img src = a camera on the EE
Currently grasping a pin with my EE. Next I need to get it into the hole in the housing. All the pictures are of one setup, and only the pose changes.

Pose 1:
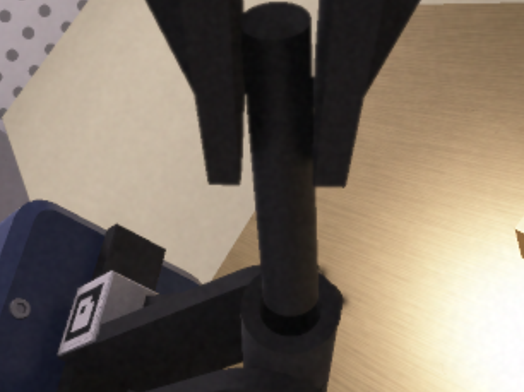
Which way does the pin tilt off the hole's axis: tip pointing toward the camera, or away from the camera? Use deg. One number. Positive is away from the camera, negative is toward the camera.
-16
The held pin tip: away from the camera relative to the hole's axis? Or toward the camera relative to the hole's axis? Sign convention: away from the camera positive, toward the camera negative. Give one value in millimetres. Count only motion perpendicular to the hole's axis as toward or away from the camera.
0.4
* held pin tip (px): (290, 295)
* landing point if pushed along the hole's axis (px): (290, 305)
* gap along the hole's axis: 3.7 mm

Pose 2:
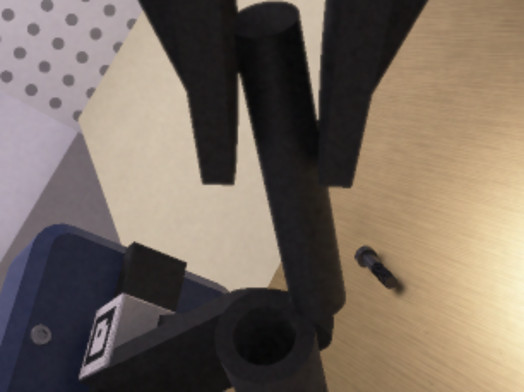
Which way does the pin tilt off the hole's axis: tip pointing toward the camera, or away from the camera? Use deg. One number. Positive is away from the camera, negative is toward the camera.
-20
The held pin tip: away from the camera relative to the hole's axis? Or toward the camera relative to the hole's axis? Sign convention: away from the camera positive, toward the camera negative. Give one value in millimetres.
2.3
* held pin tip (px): (318, 299)
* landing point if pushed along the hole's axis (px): (319, 306)
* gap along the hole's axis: 2.8 mm

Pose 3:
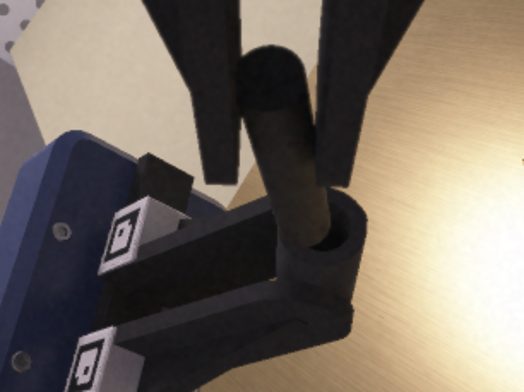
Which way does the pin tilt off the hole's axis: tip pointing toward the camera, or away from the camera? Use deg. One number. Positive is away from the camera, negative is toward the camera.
8
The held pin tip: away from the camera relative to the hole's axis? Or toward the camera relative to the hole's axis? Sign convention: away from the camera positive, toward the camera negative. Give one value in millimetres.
-4.9
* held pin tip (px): (304, 222)
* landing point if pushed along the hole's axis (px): (301, 249)
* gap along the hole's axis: 10.3 mm

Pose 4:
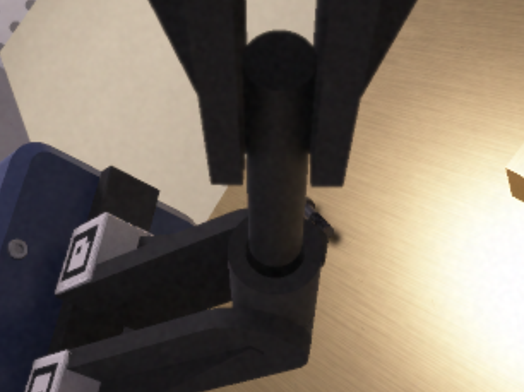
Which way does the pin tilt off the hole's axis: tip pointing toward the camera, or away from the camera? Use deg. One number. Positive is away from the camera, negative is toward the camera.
0
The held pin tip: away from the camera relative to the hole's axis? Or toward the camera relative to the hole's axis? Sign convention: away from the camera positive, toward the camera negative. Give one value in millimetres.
0.0
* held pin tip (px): (275, 242)
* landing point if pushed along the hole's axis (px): (275, 250)
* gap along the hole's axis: 3.1 mm

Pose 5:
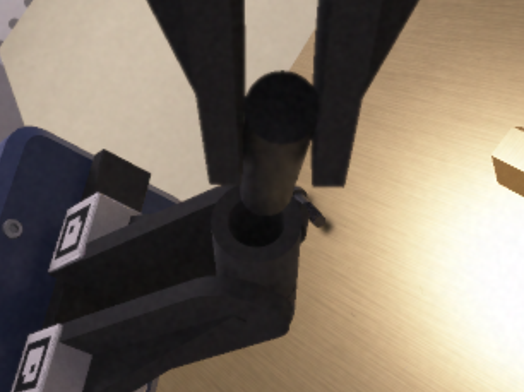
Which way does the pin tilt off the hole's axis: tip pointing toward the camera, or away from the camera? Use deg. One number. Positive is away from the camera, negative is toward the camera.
18
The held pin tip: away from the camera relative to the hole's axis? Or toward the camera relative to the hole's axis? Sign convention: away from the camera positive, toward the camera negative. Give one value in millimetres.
1.4
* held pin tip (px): (265, 190)
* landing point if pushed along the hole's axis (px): (265, 214)
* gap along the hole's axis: 8.5 mm

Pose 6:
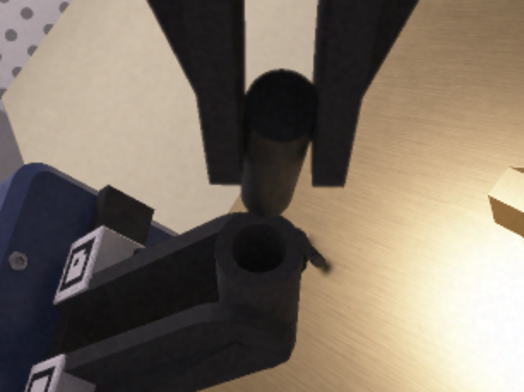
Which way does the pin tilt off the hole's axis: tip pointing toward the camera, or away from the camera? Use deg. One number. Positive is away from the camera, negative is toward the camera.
20
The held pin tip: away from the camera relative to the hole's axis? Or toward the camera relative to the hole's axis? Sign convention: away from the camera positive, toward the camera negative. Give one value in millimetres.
2.6
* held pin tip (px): (266, 192)
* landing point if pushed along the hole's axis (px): (266, 235)
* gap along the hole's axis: 14.2 mm
